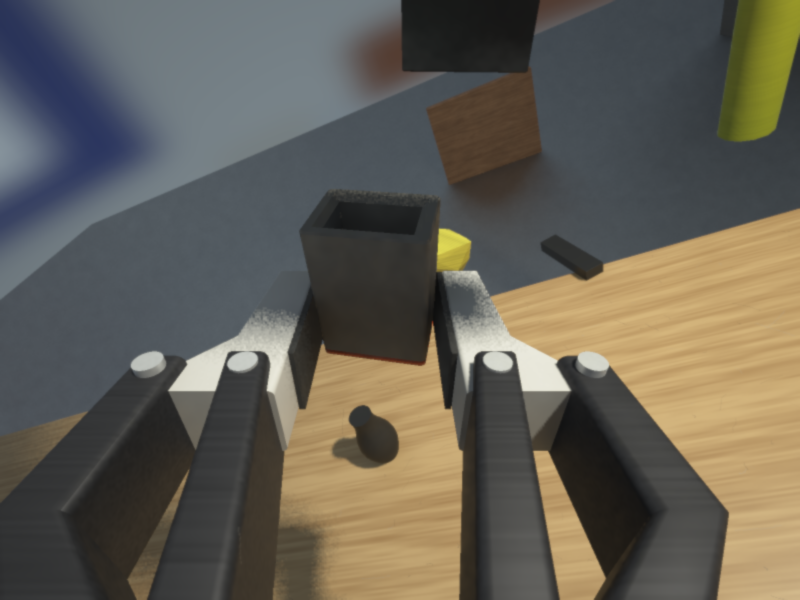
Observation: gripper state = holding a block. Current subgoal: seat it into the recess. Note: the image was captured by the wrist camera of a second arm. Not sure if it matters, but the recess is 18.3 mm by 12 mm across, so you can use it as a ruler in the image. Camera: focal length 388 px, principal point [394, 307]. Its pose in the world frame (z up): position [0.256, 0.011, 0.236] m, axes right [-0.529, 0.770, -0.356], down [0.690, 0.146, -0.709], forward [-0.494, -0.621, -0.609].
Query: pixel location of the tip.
[465, 64]
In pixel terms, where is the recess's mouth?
[373, 212]
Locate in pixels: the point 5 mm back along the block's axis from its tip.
[469, 20]
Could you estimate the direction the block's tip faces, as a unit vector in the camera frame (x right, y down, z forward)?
[0.03, 0.74, 0.67]
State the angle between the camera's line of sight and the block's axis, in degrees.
80 degrees
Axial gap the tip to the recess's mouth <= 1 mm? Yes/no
No
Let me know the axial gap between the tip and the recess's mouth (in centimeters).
2.6 cm
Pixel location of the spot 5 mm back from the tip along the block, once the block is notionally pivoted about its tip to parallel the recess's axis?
[469, 20]
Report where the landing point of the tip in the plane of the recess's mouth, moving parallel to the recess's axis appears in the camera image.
[452, 228]
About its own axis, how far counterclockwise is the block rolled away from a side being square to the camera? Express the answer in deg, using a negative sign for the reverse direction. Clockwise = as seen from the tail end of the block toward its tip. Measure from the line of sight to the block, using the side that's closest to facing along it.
-3
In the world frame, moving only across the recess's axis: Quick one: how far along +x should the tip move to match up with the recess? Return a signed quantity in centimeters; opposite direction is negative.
0.2
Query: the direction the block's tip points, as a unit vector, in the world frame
[0.17, -0.29, -0.94]
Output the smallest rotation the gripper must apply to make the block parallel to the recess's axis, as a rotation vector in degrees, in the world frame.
[0, 0, 0]
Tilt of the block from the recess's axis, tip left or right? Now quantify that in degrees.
0 degrees
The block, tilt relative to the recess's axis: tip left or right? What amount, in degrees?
0 degrees
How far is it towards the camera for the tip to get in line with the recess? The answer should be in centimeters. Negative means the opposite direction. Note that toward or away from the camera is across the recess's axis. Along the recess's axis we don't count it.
-0.7
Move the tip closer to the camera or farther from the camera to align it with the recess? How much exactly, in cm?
Farther, 0.7 cm
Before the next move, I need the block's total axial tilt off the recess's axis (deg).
0 degrees
